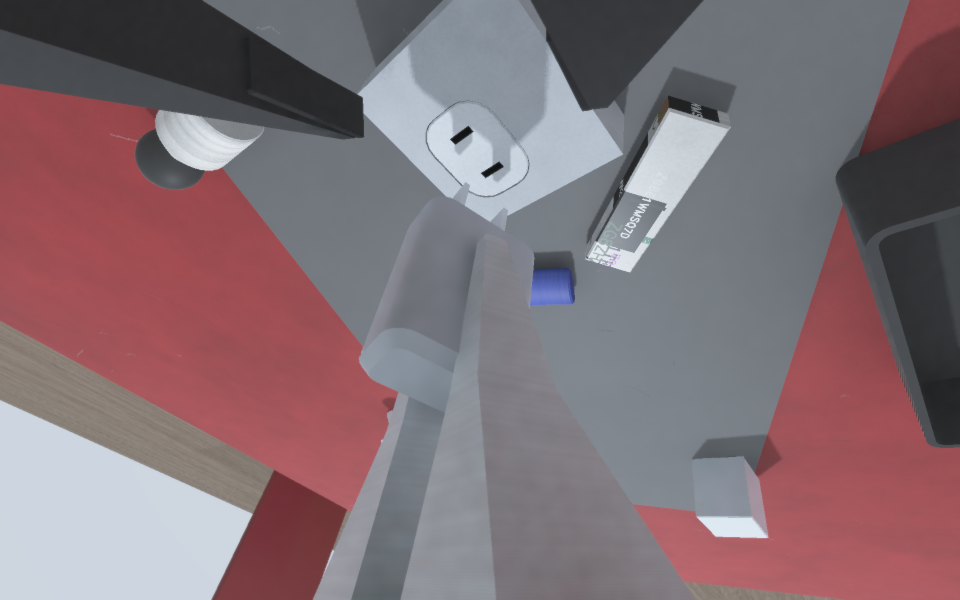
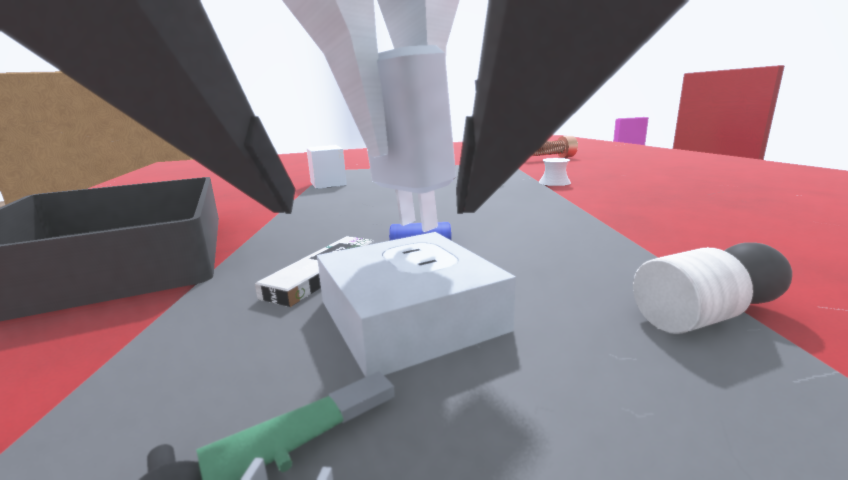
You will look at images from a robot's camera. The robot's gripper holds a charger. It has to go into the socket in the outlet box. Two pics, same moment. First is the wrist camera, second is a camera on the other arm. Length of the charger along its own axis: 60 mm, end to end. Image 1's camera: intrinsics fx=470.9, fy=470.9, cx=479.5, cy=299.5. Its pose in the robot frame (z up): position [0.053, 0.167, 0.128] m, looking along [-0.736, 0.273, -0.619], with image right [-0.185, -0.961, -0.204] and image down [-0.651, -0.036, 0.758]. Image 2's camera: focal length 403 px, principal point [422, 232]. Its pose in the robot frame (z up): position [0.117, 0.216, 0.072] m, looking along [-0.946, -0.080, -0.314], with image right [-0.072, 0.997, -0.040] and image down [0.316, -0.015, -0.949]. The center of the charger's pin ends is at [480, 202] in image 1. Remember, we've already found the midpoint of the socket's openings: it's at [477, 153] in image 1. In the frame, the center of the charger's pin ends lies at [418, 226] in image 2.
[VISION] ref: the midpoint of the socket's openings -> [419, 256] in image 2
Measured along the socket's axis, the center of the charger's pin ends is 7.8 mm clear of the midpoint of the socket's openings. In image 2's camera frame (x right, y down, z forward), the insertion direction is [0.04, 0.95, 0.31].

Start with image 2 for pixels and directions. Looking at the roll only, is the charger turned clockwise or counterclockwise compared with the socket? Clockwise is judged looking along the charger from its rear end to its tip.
Counterclockwise

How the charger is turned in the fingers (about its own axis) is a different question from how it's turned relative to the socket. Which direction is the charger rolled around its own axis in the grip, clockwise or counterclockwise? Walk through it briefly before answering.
Across its tip, its midline runs from [412, 229] to [425, 224]
Square in the fingers, that would run from [412, 229] to [425, 223]
So it's rolled about 2° clockwise
=> Clockwise

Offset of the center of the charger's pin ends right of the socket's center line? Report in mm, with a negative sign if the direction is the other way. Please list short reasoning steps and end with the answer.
Tip at [418, 226], socket at [419, 256]
Gap along the axis ≈ 7.8 mm
Pushed straight in, it lands at [419, 246]
Its miss has a component of 1.1 px right
Scale that way ≈ 2.74 px/mm
Offset = 1.1 / 2.74 = 0.4 mm
=> 0.4

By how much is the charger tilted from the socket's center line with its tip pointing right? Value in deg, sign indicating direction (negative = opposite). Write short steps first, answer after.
Tip at [418, 226]
50 mm back along its center line: [400, 83]
If it were straight, that would be at [412, 83]
The difference has a component of 11.8 px left
At about 3.03 px/mm, that's 11.8 / 3.03 = 3.9 mm
Its rear end leans asin(3.9 / 50) = 4° that way, so its tip points right
=> 4

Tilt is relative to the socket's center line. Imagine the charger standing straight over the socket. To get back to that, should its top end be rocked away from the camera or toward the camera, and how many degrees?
Away from the camera, 2 degrees.

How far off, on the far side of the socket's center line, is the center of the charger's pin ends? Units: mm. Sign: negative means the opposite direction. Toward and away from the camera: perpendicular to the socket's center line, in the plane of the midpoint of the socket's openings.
10.7

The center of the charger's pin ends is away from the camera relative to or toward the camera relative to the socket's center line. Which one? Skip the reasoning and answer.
Away
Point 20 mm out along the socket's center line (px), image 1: [460, 199]
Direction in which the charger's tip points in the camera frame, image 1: [0.14, -0.73, 0.67]
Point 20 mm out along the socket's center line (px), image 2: [416, 201]
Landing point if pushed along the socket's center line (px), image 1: [486, 185]
